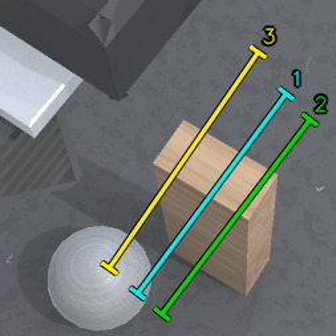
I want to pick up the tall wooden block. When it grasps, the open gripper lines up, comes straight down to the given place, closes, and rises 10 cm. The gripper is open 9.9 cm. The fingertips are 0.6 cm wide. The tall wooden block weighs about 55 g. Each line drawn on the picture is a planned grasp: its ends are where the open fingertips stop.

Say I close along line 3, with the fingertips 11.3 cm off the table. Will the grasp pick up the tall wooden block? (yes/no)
no
